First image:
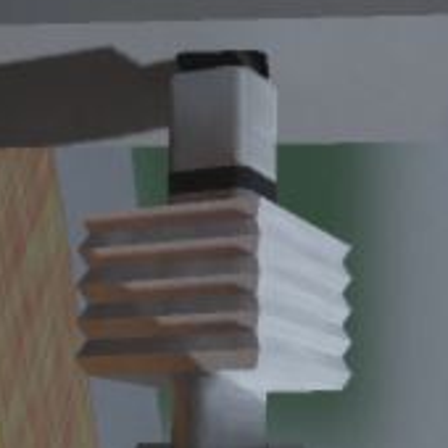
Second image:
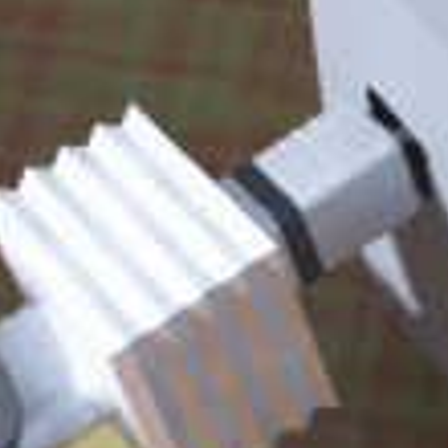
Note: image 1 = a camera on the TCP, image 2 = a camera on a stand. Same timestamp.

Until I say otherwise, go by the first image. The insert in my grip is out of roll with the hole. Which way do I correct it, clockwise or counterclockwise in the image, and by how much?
Clockwise, by 20°.
